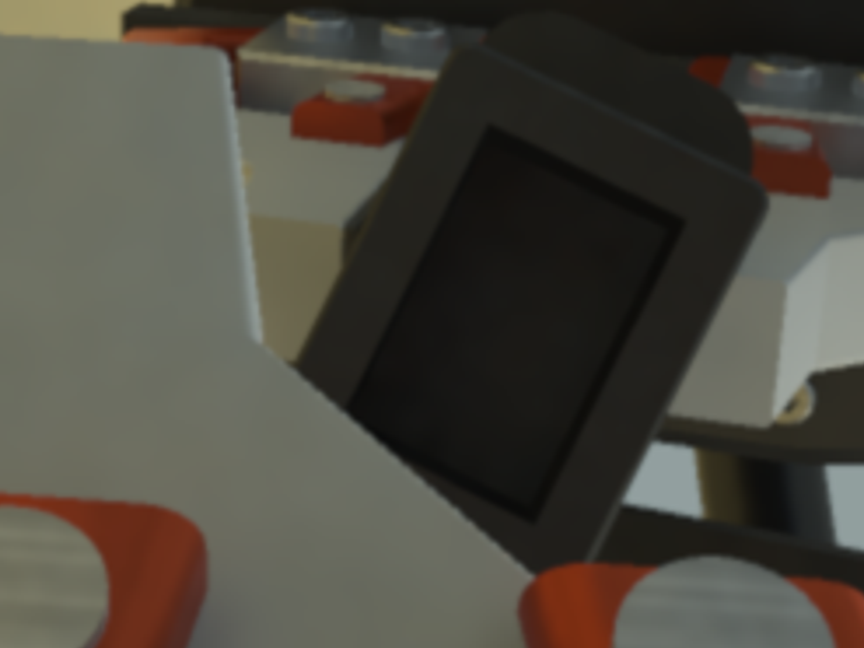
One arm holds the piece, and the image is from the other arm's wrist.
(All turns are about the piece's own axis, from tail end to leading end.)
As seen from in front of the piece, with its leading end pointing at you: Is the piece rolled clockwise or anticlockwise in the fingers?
clockwise

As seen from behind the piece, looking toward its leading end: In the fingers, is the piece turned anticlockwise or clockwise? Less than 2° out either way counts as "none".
anticlockwise

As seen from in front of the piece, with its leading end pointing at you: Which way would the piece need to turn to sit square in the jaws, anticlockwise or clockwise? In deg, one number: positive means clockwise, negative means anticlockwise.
-19.0
